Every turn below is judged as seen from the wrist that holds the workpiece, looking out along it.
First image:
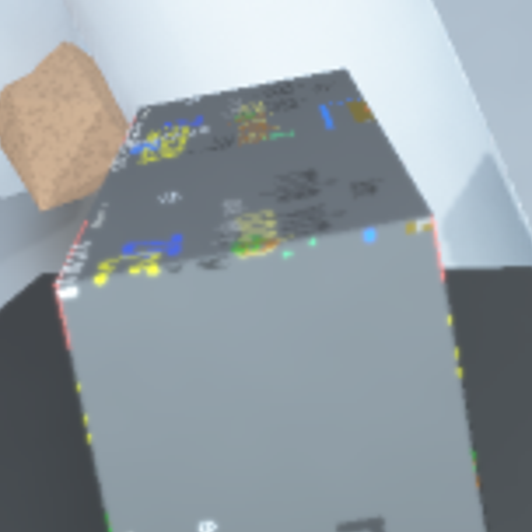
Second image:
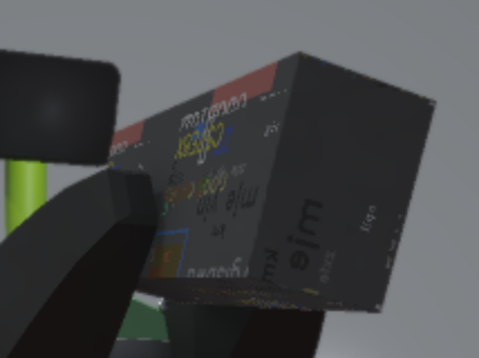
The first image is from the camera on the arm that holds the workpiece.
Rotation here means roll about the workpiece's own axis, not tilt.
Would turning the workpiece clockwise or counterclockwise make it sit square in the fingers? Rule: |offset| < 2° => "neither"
Clockwise

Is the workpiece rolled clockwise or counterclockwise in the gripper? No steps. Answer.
Counterclockwise
